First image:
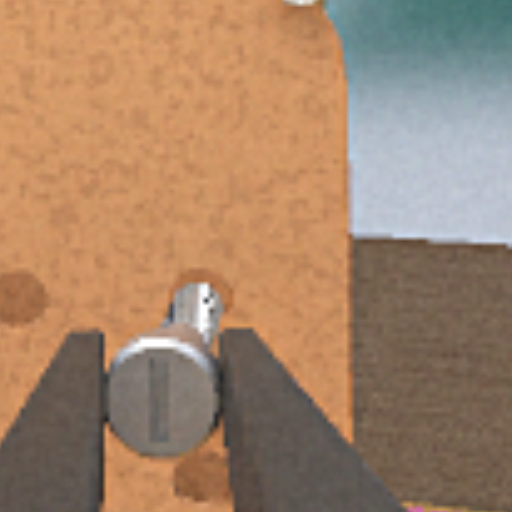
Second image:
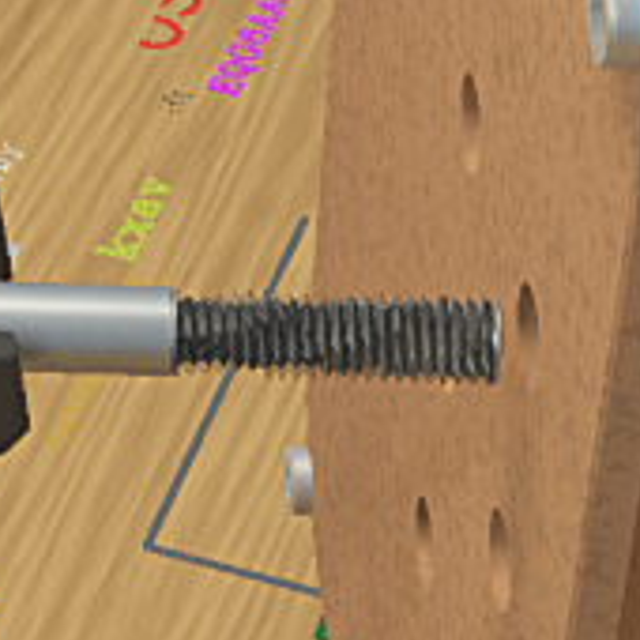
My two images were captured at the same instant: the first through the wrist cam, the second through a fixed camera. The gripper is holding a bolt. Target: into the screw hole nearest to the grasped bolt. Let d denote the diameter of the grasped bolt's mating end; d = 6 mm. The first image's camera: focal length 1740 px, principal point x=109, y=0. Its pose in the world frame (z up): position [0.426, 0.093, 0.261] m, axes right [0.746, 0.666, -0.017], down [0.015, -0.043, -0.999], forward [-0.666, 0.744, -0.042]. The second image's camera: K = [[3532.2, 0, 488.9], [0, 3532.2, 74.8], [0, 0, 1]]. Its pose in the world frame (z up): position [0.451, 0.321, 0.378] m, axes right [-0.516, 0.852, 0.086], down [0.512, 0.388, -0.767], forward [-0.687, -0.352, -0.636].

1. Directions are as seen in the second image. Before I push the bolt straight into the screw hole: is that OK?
No. Swing the bolt's rear end 6 deg down in the image and 5 deg toward the camera, pivoting on its tip. Move the bolt 1 mm toward the camera. Then push it straight in.
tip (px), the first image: x=197, y=307
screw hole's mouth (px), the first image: x=200, y=298
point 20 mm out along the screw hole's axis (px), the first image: x=209, y=338
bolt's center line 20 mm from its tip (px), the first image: x=181, y=348
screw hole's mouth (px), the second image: x=528, y=337
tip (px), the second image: x=498, y=341
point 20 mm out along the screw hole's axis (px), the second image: x=223, y=357
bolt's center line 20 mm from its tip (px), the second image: x=190, y=332
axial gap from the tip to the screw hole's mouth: 2 mm
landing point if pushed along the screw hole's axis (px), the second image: x=526, y=339
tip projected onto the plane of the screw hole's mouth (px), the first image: x=197, y=303
